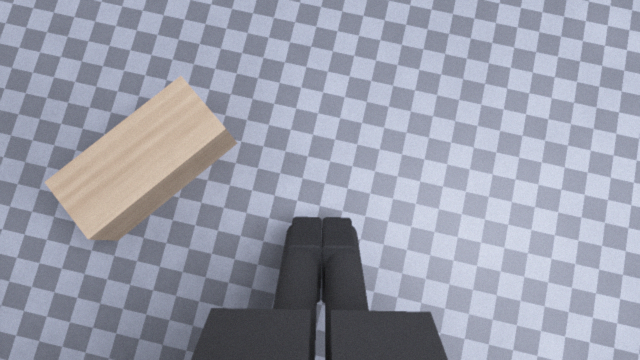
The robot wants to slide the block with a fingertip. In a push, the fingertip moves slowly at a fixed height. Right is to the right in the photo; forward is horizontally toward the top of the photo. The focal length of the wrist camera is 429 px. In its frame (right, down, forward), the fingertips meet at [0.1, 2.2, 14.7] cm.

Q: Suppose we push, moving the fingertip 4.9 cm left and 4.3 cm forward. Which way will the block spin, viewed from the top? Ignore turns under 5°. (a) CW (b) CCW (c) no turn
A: b

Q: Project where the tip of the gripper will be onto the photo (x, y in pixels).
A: [185, 120]

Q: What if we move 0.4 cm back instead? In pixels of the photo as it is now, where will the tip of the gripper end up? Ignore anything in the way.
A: [321, 256]
